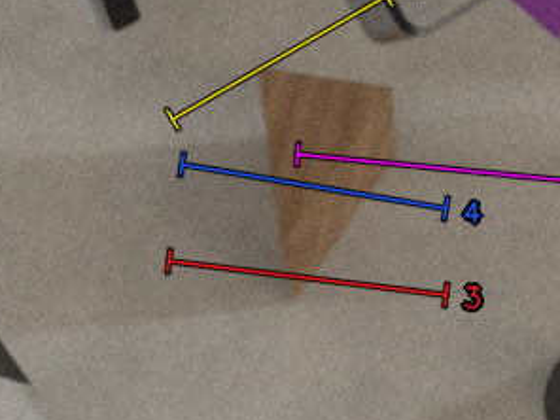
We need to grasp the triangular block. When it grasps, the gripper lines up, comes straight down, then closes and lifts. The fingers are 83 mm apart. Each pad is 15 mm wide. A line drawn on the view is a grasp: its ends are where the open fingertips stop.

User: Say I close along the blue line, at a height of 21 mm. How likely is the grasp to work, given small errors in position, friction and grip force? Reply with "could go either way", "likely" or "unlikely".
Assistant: likely
